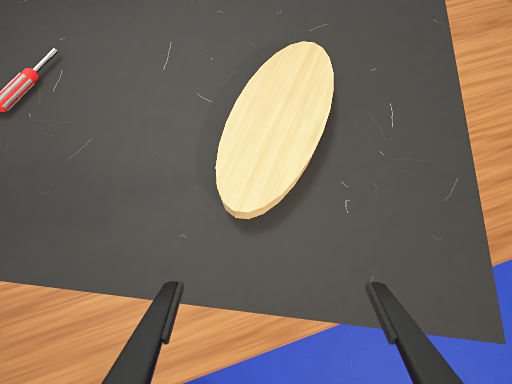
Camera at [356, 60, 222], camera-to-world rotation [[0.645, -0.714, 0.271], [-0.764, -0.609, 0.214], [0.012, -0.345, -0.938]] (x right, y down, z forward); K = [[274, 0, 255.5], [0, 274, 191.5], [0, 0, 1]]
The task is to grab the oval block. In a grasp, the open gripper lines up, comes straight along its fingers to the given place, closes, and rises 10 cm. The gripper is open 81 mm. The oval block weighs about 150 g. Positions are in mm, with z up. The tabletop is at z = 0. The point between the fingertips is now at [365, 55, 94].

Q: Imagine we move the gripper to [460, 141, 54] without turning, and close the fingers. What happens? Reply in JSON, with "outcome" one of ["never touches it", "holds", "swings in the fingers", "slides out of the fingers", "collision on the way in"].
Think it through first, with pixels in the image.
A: Open fingertips: [205, 102] and [314, 103]
Their height above the table: 54 mm
Way in: clear.
Between the pads: nothing. They close 42 mm to the side of it.
Answer: {"outcome": "never touches it"}
